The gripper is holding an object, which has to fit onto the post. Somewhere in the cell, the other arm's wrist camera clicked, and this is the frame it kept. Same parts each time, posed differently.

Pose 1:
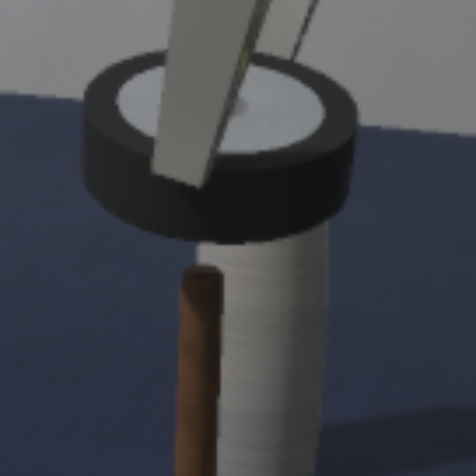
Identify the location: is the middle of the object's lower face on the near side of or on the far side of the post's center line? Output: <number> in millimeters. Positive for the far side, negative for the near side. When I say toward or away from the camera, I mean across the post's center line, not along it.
-4

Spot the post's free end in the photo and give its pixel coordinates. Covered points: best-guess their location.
(203, 268)

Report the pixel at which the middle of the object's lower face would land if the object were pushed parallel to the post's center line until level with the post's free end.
(210, 276)

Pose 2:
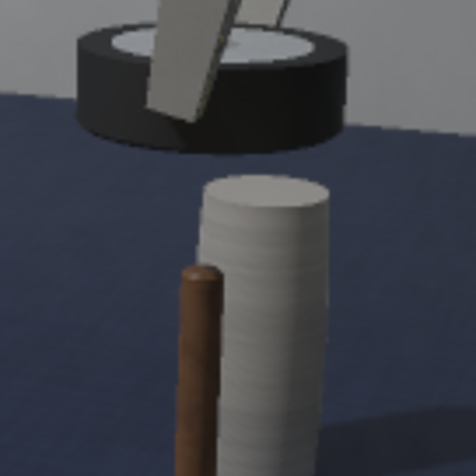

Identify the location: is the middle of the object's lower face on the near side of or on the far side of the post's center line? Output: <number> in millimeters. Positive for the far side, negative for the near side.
0

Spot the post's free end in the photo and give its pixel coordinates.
(203, 268)

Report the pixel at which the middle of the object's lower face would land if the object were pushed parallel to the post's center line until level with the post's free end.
(203, 268)

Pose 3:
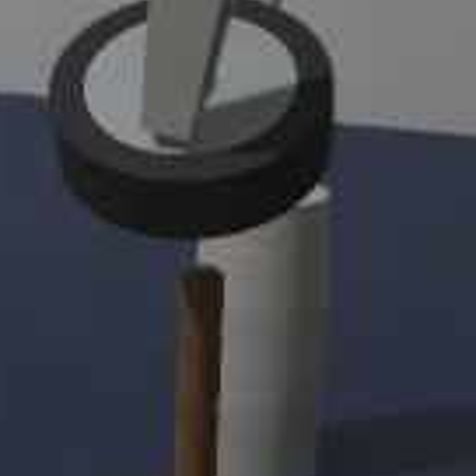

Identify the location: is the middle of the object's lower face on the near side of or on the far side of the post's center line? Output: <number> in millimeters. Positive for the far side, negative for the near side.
-8

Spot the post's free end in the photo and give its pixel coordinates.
(203, 268)

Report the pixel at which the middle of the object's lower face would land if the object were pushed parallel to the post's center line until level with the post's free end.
(189, 285)

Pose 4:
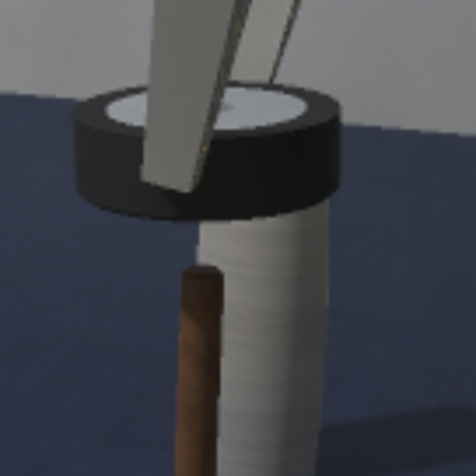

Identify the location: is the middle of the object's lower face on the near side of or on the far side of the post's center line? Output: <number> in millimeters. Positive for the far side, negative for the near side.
0

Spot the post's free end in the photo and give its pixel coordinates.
(203, 268)

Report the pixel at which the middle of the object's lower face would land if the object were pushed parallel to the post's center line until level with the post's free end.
(203, 268)

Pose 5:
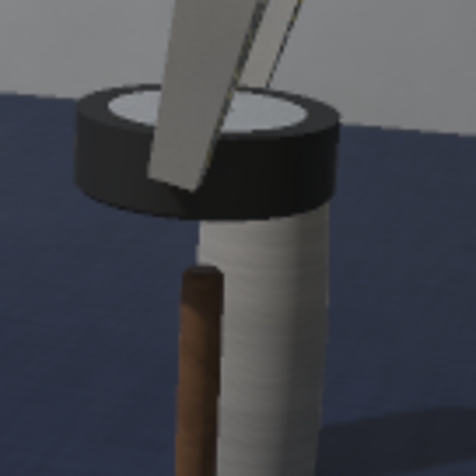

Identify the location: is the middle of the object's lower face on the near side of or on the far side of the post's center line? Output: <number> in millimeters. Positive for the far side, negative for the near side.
+3

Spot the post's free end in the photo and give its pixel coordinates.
(203, 268)

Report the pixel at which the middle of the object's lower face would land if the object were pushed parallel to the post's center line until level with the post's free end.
(200, 263)

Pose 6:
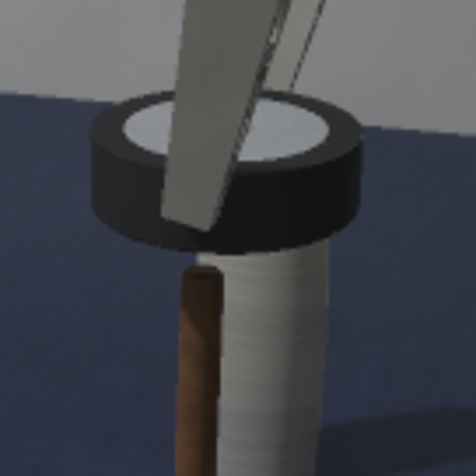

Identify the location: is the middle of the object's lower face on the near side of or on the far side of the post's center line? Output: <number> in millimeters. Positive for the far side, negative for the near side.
-3

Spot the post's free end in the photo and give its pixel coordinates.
(203, 268)

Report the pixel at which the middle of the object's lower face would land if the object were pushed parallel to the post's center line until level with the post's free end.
(221, 276)

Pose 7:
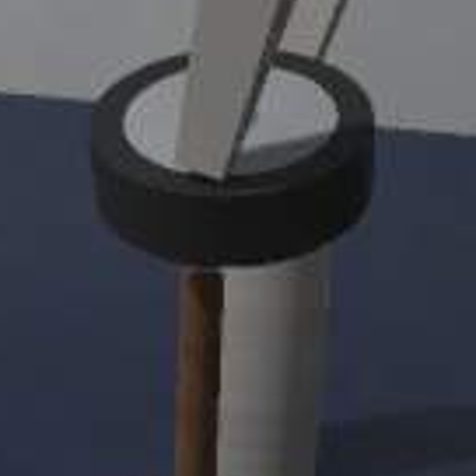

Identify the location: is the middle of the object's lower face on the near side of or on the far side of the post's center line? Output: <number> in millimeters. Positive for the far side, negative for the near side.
-11

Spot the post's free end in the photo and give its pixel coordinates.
(203, 268)

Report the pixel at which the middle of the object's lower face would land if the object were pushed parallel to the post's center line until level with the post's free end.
(228, 292)

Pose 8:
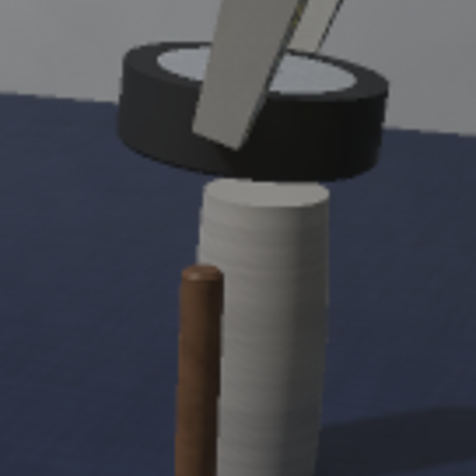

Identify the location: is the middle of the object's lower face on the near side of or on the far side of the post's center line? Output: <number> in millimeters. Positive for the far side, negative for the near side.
+4

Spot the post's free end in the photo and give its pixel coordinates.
(203, 268)

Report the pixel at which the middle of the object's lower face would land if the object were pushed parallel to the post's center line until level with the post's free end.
(241, 262)
